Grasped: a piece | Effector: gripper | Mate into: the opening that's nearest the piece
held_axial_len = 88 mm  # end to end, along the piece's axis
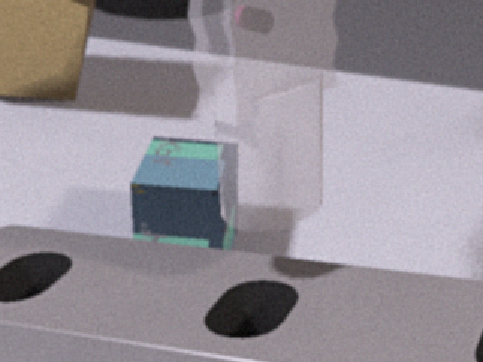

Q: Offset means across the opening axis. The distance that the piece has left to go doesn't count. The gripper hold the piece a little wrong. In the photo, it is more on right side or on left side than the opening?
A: Right side
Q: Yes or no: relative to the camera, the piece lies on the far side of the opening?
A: Yes
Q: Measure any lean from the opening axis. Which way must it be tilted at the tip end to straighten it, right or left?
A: right
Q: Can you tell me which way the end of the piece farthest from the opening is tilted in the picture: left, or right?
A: Right
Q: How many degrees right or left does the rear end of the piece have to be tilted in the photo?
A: 2.5° left.
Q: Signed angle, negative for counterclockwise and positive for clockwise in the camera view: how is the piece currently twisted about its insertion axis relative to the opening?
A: 21.2°
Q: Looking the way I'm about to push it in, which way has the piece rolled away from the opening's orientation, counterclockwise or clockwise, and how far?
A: Clockwise, 21.2°.
